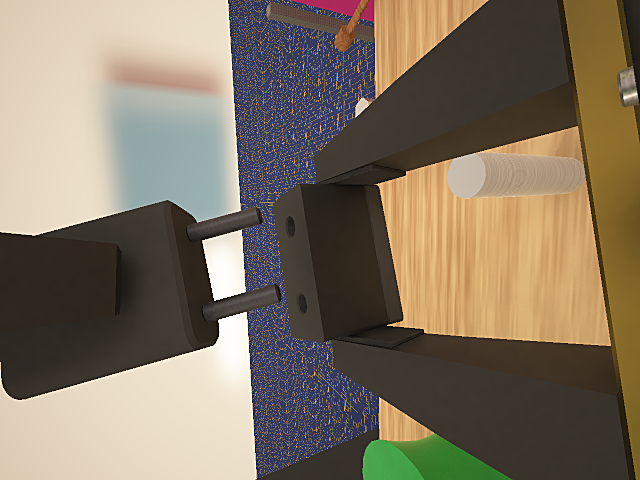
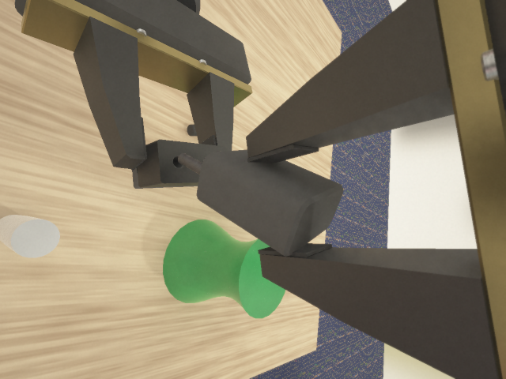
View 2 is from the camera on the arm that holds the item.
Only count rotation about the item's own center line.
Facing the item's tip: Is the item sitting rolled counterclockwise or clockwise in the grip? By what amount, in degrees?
10 degrees clockwise
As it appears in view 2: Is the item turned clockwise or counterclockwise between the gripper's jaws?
counterclockwise
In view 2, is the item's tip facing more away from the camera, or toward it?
away
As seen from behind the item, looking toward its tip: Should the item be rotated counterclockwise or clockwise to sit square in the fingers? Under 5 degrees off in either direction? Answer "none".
clockwise
